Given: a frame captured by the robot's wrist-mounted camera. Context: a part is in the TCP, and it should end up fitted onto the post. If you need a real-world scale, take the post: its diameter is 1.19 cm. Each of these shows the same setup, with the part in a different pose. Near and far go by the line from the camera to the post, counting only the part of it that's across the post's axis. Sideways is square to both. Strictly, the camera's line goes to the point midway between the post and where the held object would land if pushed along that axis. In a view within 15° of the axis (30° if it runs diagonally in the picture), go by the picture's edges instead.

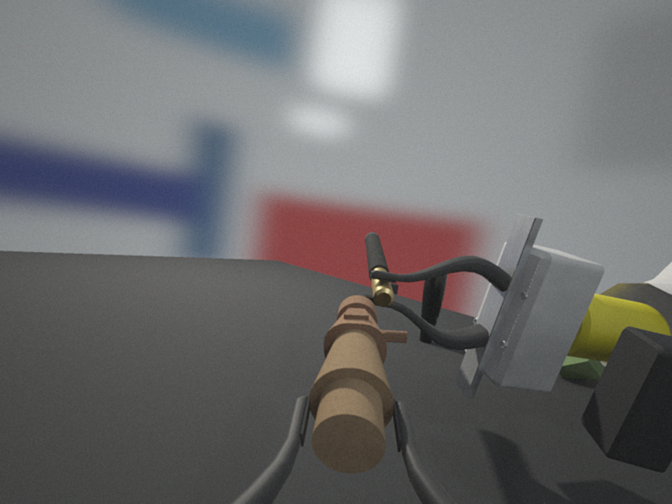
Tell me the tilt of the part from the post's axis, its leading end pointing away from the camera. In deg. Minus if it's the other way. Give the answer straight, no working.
-0.3
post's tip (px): (384, 299)
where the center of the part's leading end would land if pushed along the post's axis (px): (357, 298)
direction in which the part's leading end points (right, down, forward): [0.09, -0.28, 0.96]

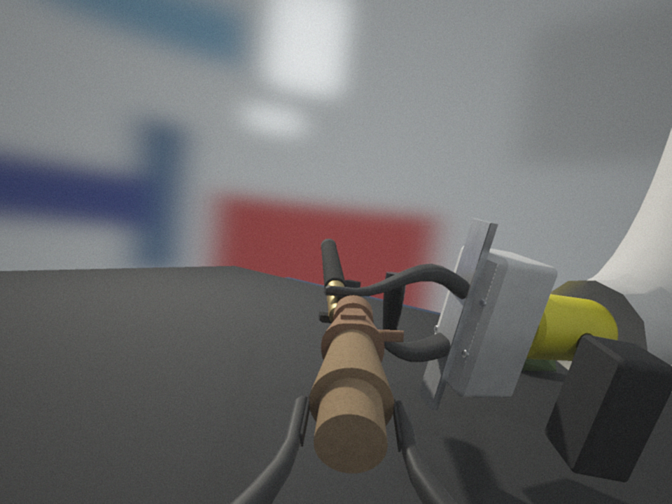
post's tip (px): (340, 317)
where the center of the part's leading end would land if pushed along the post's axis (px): (353, 311)
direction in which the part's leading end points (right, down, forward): [0.06, -0.27, 0.96]

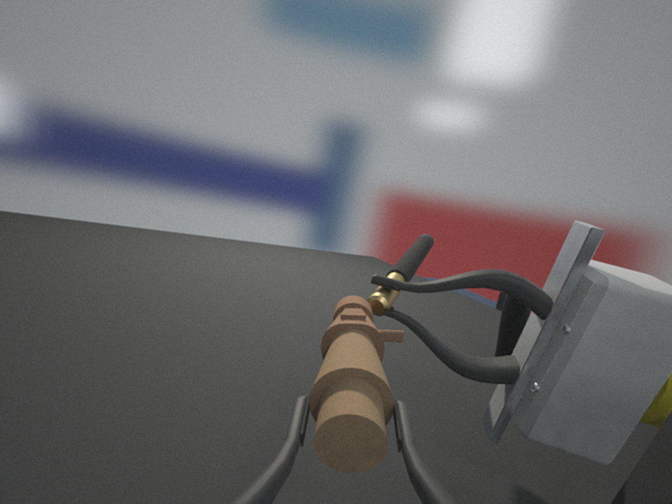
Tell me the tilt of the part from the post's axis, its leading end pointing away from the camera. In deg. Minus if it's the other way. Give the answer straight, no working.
11.9
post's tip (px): (376, 307)
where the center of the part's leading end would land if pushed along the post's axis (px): (356, 309)
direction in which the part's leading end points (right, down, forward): [0.06, -0.27, 0.96]
